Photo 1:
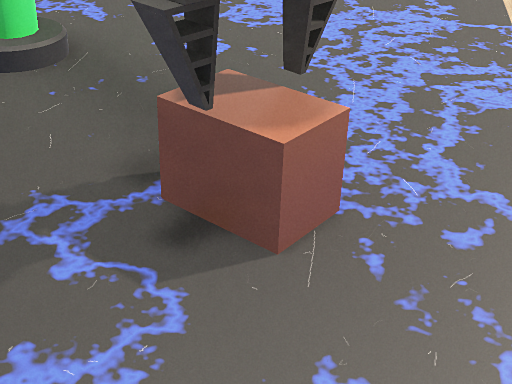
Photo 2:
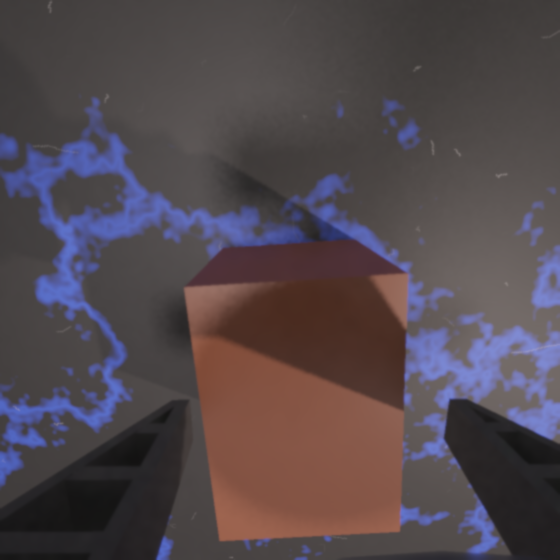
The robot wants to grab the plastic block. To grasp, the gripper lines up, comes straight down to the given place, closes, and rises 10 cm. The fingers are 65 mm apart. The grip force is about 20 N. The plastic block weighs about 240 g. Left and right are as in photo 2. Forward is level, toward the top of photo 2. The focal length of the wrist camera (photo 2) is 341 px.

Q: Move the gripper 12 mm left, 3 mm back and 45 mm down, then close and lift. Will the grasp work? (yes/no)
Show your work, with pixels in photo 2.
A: Open fingertips: (189, 350) and (358, 349)
Their height above the table: 20 mm
Way in: a finger hits the plastic block at (403, 394).
Answer: no
